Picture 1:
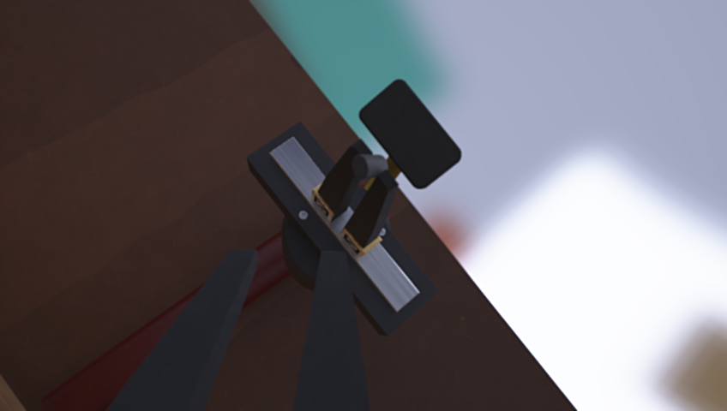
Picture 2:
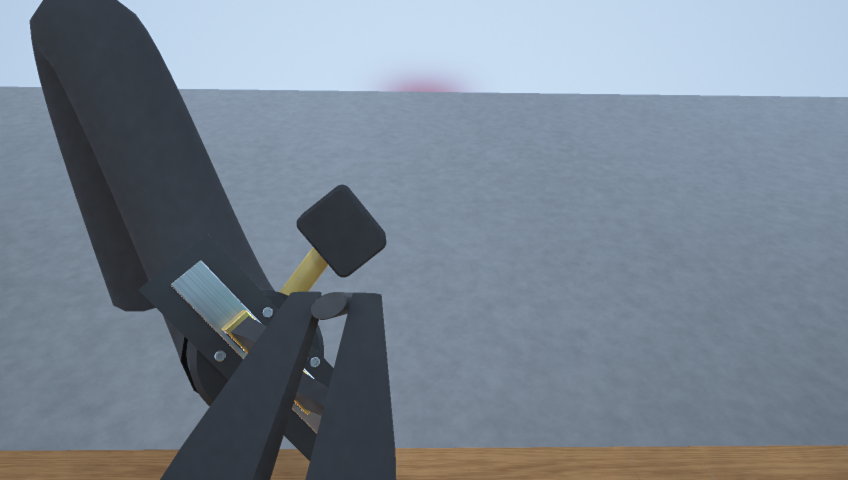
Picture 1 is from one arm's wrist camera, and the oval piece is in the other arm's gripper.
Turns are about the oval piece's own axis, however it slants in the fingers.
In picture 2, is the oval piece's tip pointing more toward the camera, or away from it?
Away
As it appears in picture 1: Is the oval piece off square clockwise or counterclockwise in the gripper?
Clockwise
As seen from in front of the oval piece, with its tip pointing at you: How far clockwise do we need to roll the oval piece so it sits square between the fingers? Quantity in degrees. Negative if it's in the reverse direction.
-28
